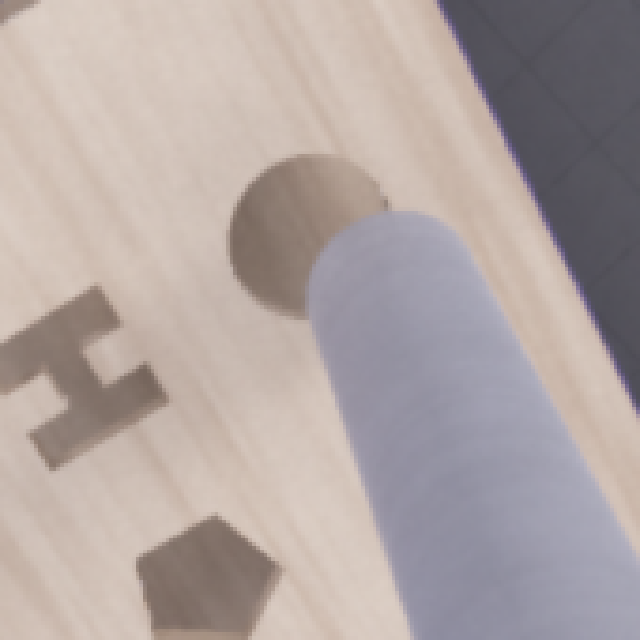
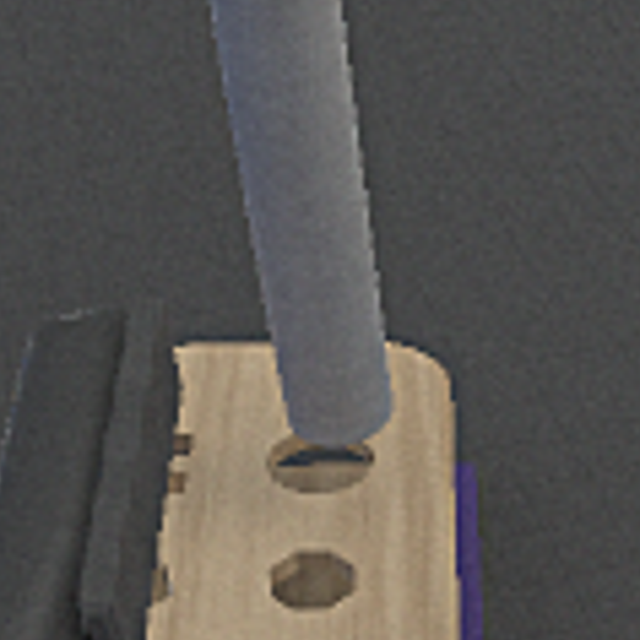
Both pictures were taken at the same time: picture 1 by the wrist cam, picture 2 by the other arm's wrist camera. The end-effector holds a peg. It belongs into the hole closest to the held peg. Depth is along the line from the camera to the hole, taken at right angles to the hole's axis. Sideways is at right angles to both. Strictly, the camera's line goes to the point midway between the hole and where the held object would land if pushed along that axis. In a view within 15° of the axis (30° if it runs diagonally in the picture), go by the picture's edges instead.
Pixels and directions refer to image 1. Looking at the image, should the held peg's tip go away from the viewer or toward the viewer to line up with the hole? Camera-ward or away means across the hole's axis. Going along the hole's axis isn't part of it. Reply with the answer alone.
Toward

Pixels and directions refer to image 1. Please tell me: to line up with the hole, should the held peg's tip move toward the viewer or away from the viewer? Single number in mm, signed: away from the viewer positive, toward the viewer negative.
-4.5

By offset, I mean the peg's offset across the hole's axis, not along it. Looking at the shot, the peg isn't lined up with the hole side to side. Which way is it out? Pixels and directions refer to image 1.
Right

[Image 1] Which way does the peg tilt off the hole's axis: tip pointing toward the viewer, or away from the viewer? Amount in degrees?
7° toward

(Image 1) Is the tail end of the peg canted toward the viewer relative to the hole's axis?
No
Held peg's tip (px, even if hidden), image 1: (388, 287)
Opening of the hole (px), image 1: (310, 238)
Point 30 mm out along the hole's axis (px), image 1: (361, 329)
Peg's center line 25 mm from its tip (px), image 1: (445, 417)
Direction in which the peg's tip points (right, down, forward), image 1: [-0.02, -0.58, 0.82]
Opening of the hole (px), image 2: (319, 460)
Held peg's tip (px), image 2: (341, 415)
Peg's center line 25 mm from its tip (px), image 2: (317, 272)
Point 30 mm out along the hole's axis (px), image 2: (306, 280)
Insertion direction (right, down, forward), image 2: [-0.01, 0.81, 0.58]
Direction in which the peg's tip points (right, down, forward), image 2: [0.05, 0.73, 0.68]
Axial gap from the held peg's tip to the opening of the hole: 11.0 mm
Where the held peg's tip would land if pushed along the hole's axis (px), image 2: (345, 478)
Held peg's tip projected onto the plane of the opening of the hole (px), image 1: (368, 256)
